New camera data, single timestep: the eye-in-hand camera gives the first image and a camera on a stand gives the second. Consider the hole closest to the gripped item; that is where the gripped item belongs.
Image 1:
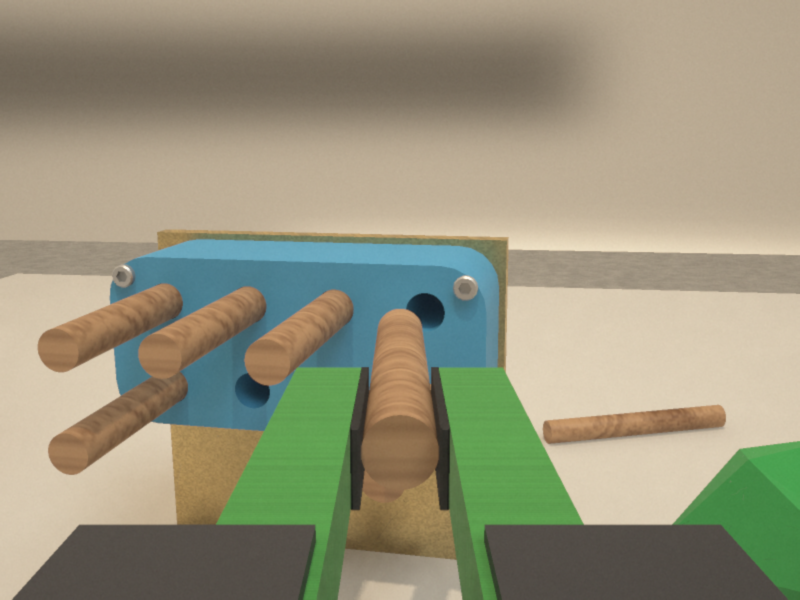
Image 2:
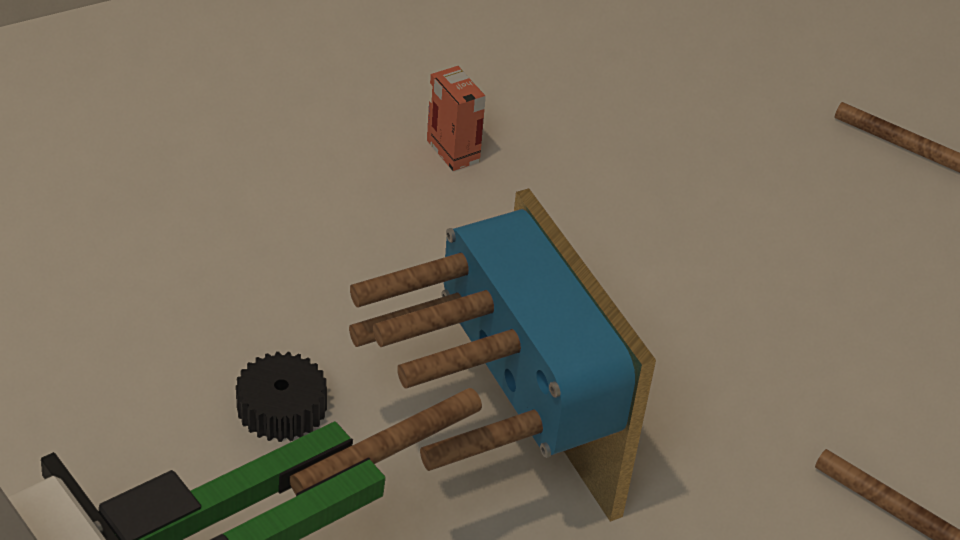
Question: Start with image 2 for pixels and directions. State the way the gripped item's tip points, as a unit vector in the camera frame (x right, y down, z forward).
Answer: [0.78, -0.35, 0.52]
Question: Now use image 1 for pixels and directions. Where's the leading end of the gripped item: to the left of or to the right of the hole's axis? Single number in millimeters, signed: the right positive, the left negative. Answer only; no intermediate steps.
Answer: 0
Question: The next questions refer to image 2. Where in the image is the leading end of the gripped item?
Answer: [473, 399]
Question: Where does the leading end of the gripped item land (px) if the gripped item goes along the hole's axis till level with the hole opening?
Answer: [542, 376]
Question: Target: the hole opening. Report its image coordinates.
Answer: [542, 382]
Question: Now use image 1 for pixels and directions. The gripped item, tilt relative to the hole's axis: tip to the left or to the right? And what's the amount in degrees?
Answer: 12 degrees left
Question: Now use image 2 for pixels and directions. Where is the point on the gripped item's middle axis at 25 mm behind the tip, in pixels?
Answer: [424, 424]
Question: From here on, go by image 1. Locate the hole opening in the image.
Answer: [425, 312]
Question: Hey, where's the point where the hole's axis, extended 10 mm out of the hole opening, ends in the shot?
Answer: [418, 321]
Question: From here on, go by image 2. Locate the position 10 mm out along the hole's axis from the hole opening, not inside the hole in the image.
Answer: [520, 389]
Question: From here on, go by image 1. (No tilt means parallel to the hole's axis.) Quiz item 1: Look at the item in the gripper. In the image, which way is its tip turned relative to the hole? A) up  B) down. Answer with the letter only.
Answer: B
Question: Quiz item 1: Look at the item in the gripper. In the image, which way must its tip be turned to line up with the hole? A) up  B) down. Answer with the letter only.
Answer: A
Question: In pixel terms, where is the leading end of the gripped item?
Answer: [400, 330]
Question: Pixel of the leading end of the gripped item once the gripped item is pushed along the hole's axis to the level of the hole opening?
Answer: [424, 301]
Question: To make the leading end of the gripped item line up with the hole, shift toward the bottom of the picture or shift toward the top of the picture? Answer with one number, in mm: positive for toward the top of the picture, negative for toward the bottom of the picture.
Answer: -3
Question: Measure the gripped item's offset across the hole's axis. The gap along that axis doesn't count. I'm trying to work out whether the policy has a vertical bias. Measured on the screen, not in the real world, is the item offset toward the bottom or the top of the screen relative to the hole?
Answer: Top
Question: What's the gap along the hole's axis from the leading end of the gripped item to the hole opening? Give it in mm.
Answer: 31 mm
